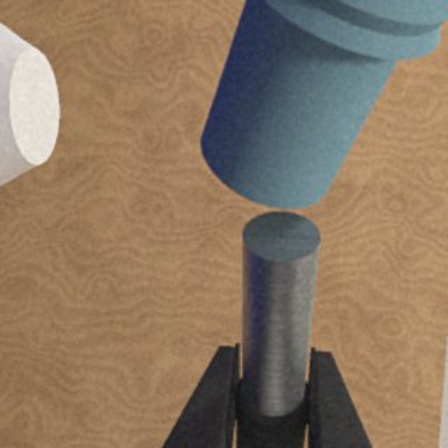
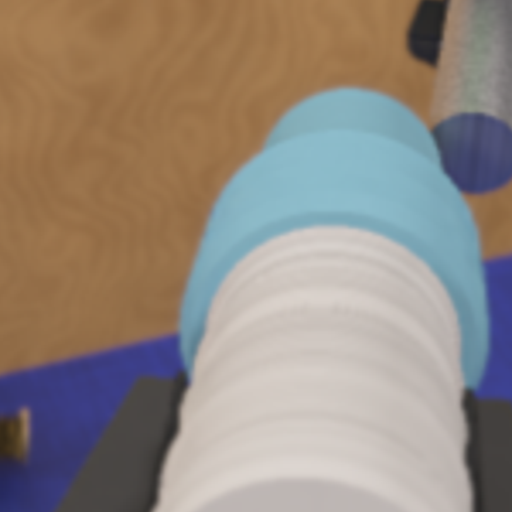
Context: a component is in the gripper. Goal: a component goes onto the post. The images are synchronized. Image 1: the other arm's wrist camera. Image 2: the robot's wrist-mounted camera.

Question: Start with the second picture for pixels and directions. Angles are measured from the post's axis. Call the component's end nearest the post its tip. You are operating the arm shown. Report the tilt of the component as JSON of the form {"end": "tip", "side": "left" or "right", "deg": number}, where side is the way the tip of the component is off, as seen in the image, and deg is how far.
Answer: {"end": "tip", "side": "left", "deg": 3}
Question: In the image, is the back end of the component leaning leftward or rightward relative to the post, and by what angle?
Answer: Rightward, 3°
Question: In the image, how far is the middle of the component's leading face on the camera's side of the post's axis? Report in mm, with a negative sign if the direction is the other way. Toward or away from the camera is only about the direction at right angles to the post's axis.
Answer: -3
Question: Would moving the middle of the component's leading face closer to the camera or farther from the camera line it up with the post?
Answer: closer
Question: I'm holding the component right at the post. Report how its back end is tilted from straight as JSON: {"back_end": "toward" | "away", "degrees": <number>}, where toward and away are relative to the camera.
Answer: {"back_end": "toward", "degrees": 18}
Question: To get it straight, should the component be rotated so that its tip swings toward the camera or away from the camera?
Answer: Toward the camera
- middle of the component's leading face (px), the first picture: [266, 161]
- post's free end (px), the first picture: [281, 235]
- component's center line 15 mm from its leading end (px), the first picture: [309, 60]
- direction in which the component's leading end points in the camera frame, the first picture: [-0.34, 0.57, 0.75]
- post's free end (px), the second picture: [473, 153]
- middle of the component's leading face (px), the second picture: [350, 177]
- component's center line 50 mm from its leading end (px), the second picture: [326, 402]
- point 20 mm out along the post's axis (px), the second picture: [455, 284]
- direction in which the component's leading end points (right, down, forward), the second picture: [0.06, -0.42, 0.91]
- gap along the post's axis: 3 mm
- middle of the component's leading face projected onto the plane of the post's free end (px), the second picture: [354, 161]
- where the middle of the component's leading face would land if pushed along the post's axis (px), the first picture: [265, 179]
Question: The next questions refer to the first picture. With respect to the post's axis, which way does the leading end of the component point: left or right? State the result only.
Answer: left
